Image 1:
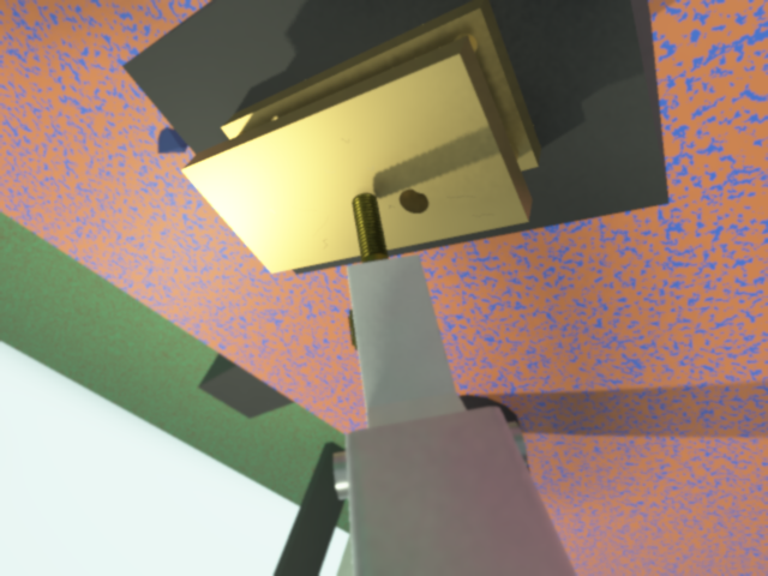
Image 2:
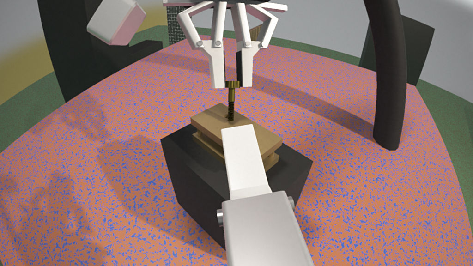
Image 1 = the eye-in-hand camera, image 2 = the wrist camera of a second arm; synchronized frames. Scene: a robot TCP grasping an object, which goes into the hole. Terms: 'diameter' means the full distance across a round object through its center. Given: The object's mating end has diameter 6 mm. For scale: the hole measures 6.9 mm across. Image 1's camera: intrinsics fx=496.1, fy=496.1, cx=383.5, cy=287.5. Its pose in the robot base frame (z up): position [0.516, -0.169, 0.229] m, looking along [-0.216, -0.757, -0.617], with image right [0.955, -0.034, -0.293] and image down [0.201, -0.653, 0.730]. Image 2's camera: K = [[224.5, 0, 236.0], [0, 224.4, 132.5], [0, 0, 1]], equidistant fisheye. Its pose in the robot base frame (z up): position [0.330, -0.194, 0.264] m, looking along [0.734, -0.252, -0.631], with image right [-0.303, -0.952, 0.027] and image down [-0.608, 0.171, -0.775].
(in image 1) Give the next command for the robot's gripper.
Tilt the object's back end 27° to the left, pivoting on its tip. Move the object 10.1 mm to the right and 4.0 mm toward the viewer. Then guide it straight in.
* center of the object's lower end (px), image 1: [364, 201]
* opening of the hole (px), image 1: [413, 201]
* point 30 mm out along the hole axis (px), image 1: [372, 301]
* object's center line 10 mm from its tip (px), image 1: [370, 235]
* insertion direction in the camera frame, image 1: [0.29, -0.73, 0.62]
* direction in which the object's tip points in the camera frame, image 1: [-0.16, -0.83, 0.53]
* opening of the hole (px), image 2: [227, 116]
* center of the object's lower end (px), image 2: [230, 120]
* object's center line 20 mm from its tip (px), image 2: [231, 98]
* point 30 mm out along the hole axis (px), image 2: [227, 87]
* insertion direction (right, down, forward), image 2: [-0.03, 0.78, 0.63]
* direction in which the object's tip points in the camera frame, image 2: [-0.04, 0.98, 0.21]
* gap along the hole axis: 2.4 mm
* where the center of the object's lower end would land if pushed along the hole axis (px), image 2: [230, 122]
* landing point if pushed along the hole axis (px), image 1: [367, 194]

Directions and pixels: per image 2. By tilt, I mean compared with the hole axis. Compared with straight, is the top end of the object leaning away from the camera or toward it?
Away
